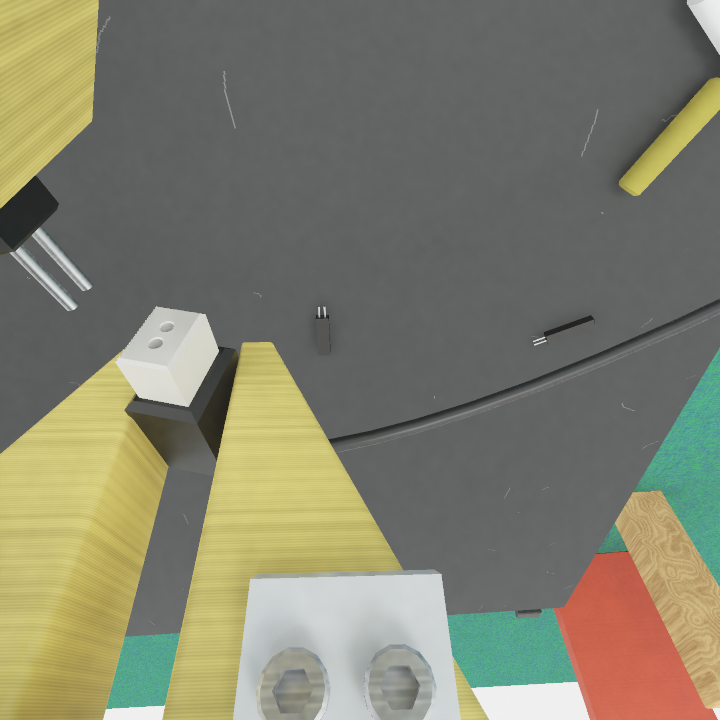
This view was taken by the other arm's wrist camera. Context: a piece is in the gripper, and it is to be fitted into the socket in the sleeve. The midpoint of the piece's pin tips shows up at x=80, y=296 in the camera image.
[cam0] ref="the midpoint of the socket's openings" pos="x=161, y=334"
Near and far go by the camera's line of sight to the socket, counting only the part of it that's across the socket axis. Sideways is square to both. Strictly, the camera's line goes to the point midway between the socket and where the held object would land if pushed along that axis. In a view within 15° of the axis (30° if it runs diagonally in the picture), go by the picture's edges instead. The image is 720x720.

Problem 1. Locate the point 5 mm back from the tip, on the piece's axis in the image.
x=32, y=245
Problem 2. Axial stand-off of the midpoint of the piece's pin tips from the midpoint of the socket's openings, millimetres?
11.1 mm
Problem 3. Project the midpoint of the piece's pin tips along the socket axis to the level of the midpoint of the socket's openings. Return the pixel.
x=133, y=378
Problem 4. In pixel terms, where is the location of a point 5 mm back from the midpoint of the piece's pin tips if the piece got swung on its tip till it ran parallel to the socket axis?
x=47, y=246
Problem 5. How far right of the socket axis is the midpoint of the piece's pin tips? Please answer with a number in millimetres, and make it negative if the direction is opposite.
-4.5
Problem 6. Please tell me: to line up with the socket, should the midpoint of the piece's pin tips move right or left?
right
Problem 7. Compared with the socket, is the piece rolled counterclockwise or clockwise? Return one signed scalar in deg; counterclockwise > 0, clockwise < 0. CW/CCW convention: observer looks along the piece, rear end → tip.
9.3
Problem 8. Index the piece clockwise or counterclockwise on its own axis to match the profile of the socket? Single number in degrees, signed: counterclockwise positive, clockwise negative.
-9.3
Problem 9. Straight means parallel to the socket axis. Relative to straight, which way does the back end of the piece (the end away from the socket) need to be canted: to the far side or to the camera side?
Camera side
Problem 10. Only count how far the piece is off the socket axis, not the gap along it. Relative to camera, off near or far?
Near
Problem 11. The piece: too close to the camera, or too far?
Too close
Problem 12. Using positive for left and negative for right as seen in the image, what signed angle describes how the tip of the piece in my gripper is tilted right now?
-10.2°
